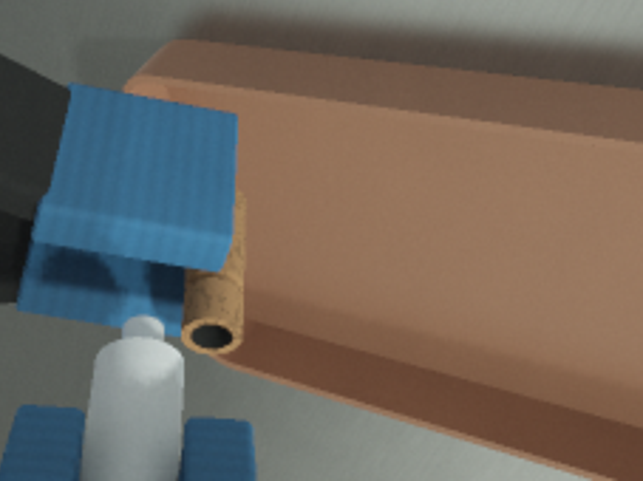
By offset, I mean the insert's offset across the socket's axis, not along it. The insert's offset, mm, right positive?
-9.6 mm
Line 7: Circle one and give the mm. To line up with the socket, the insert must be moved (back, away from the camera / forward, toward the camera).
Back, away from the camera, 4.6 mm
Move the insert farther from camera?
Yes
